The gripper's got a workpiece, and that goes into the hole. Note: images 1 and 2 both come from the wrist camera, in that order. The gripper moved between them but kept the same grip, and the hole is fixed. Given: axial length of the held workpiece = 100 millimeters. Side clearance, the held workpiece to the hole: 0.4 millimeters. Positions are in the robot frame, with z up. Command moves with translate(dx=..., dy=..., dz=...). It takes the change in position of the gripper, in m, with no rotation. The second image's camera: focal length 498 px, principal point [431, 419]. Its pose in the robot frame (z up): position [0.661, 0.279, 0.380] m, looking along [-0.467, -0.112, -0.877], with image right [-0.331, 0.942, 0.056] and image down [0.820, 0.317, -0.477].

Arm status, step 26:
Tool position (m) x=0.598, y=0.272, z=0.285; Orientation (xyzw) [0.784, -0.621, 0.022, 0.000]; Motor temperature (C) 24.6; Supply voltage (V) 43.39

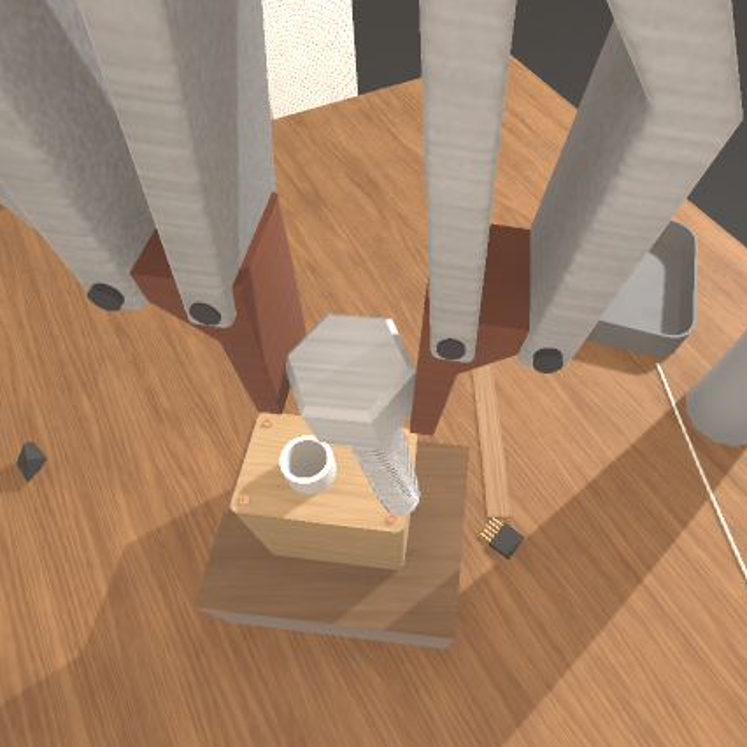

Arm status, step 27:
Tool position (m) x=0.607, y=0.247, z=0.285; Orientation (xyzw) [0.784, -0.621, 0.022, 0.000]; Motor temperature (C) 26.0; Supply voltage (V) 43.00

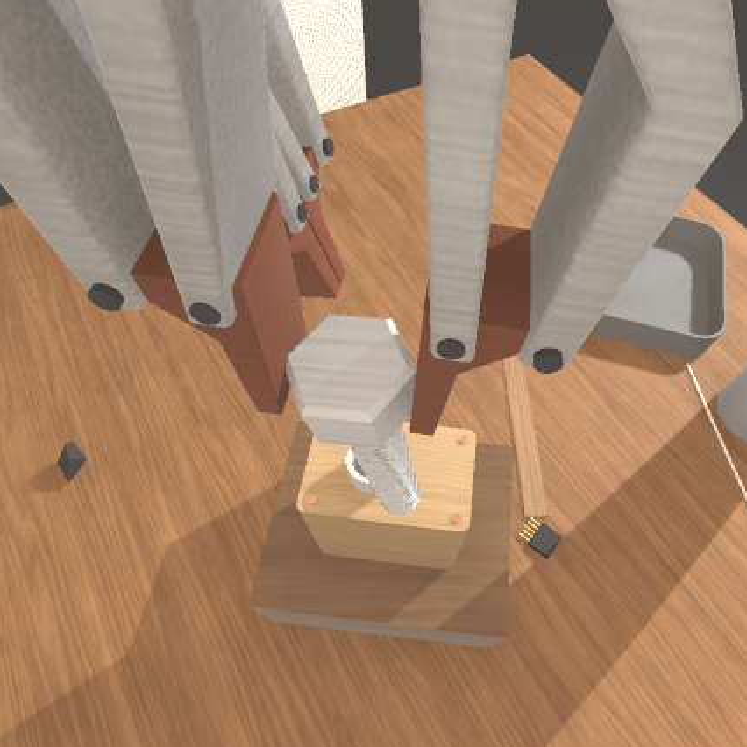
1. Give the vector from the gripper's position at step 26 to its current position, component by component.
x=0.009, y=-0.025, z=0.000

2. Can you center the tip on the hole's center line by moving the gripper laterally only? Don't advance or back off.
translate(dx=-0.012, dy=-0.017, dz=0.000)
